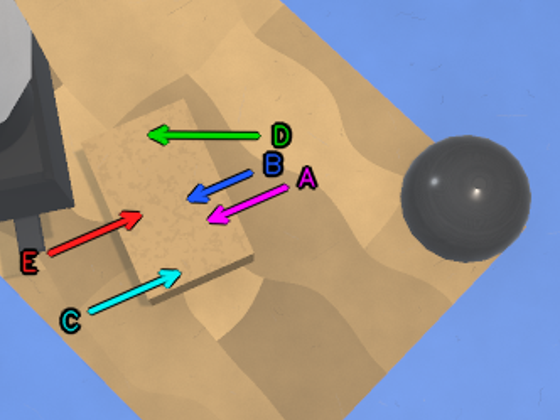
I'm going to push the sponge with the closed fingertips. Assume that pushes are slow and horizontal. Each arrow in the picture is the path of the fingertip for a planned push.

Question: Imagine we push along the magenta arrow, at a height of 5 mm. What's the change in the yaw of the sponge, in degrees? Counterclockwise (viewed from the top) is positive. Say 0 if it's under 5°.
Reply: -15
